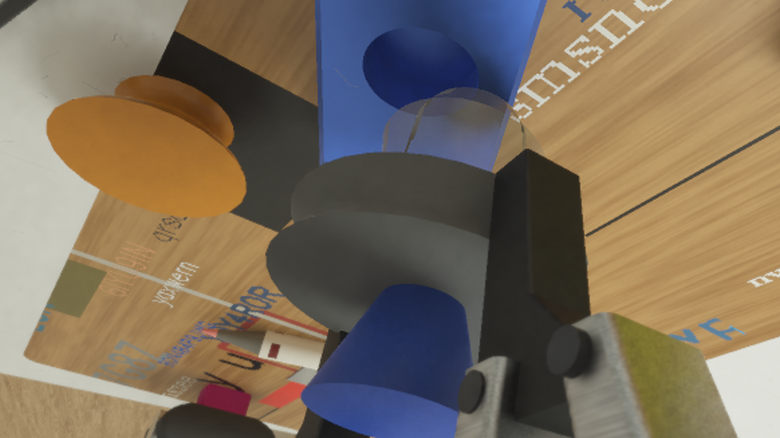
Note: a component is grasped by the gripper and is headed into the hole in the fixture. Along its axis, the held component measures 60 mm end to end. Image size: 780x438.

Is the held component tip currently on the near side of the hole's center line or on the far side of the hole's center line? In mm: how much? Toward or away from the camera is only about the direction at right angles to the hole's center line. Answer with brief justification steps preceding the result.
Tip at [474, 122], hole at [421, 75]
Gap along the axis ≈ 3.8 mm
Pushed straight in, it lands at [475, 109]
Its miss has a component of 23.3 px to the far side
Scale that way ≈ 3.58 px/mm
Offset = 23.3 / 3.58 = 6.5 mm
=> far side, 6.5 mm
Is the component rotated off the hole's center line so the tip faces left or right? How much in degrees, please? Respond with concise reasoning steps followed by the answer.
Tip at [474, 122]
50 mm back along its center line: [410, 352]
If it were straight, that would be at [442, 354]
The difference has a component of 31.4 px left
At about 6.4 px/mm, that's 31.4 / 6.4 = 4.9 mm
Its rear end leans asin(4.9 / 50) = 6° that way, so its tip points right
=> right, 6 degrees
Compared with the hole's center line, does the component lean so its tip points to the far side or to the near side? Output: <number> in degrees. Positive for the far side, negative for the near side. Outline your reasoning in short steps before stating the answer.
Tip at [474, 122]
50 mm back along its center line: [410, 352]
If it were straight, that would be at [442, 354]
The difference has a component of 3.9 px to the far side
At about 2.51 px/mm, that's 3.9 / 2.51 = 1.6 mm
Its rear end leans asin(1.6 / 50) = 2° that way, so its tip points to the near side
=> -2
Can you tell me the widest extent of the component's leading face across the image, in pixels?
96 px
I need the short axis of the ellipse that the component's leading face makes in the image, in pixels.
64 px
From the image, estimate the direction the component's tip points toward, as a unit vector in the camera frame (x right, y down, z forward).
[0.17, -0.80, 0.58]
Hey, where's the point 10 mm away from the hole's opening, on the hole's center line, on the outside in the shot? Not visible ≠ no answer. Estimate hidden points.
[413, 111]
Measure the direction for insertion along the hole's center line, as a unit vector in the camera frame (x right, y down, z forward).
[0.06, -0.80, 0.60]
